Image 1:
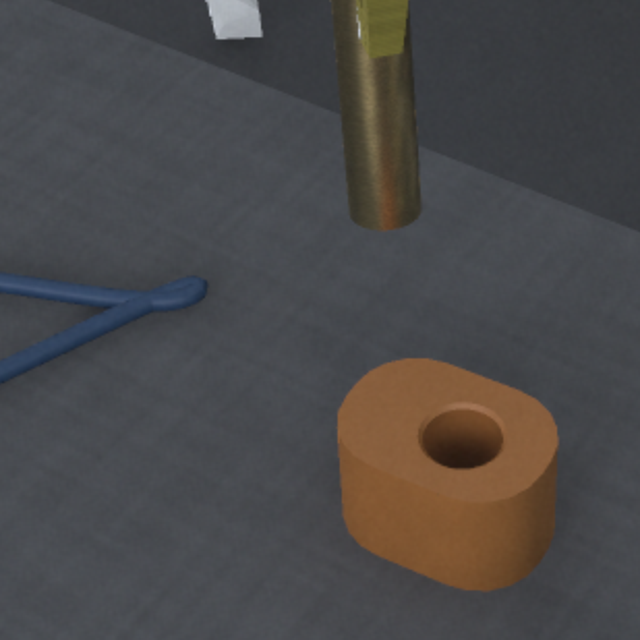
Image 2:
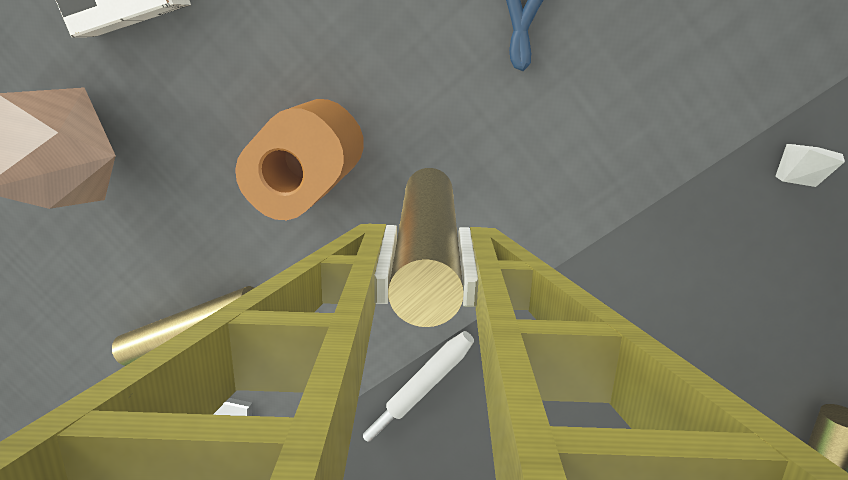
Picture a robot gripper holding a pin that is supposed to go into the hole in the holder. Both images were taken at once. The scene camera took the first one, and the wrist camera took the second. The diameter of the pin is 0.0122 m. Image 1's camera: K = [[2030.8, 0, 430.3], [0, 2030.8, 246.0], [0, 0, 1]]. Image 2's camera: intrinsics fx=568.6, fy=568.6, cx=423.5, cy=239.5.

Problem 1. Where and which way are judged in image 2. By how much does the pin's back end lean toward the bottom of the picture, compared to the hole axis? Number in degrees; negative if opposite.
1

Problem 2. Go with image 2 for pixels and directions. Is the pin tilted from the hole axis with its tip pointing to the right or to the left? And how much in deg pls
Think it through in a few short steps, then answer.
Tip at [429, 190]
50 mm back along its center line: [426, 270]
If it were straight, that would be at [384, 265]
The difference has a component of 41.1 px to the right
At about 5.53 px/mm, that's 41.1 / 5.53 = 7.4 mm
Its back end leans asin(7.4 / 50) = 9° that way, so its tip points to the left
Answer: left, 9 degrees
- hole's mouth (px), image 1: [462, 435]
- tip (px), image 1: [385, 210]
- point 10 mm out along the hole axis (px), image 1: [462, 390]
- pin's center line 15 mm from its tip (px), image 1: [379, 133]
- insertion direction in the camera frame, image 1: [0.02, 0.74, 0.68]
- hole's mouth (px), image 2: [281, 172]
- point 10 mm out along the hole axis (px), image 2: [266, 181]
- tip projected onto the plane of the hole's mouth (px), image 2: [434, 181]
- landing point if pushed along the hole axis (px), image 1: [387, 250]
